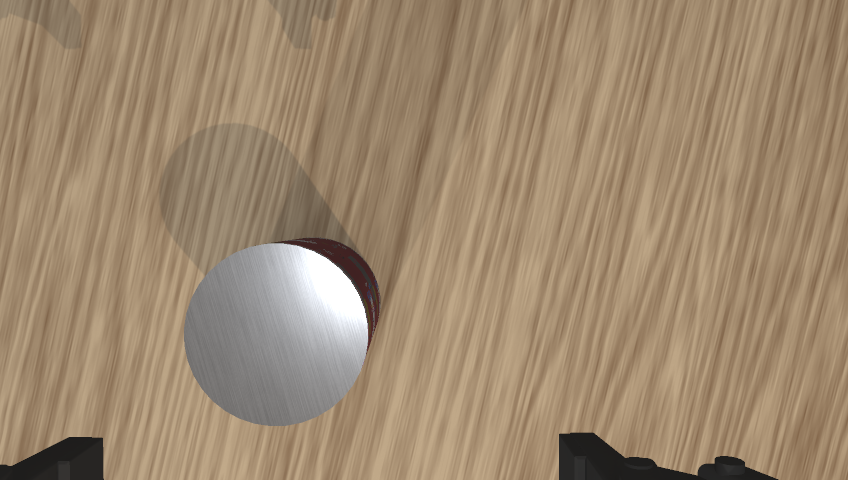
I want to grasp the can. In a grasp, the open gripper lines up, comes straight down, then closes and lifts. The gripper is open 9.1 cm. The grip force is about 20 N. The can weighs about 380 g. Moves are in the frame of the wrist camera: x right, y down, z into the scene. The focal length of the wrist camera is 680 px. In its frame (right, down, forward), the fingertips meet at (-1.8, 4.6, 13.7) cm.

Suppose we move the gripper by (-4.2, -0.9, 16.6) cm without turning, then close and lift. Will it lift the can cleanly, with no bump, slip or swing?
Yes.

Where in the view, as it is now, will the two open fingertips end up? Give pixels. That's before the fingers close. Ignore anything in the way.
(186, 323) and (391, 322)

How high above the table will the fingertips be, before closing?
8.1 cm
